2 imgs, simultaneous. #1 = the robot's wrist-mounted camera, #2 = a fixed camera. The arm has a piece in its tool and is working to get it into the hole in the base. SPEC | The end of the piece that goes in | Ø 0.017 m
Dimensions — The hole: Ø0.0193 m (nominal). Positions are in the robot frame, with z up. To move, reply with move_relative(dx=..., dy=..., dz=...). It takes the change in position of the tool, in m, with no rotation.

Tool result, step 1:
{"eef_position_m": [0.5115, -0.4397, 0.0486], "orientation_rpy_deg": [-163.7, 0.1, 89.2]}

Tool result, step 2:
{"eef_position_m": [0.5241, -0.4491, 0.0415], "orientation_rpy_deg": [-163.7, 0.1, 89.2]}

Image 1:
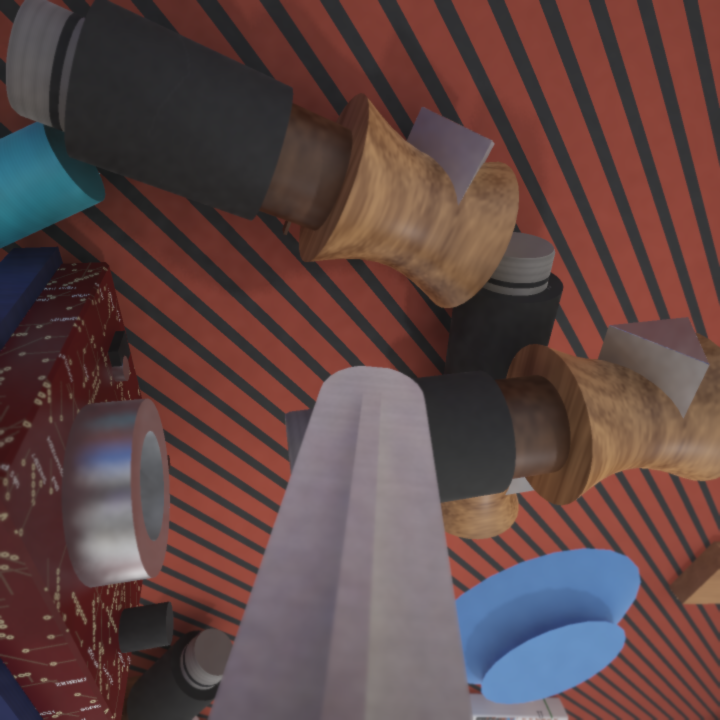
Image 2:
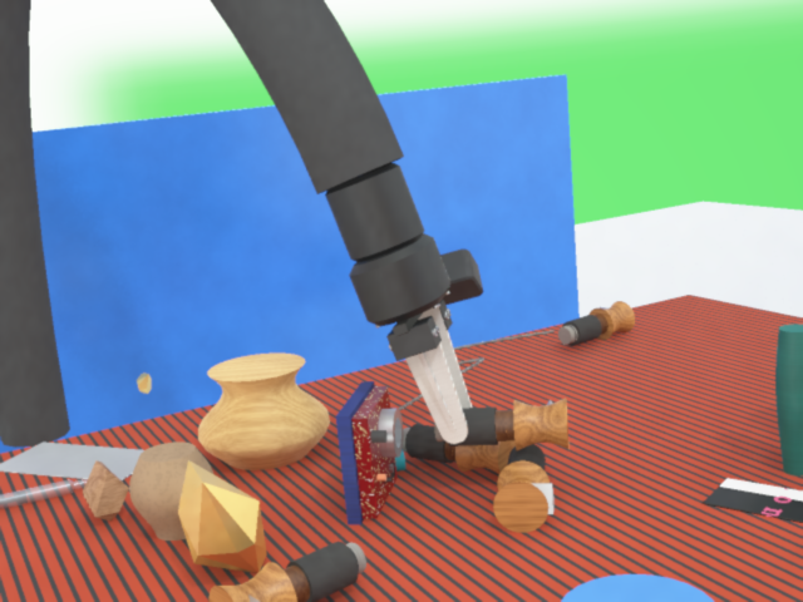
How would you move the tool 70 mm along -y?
move_relative(dx=0.0000, dy=-0.0700, dz=0.0000)
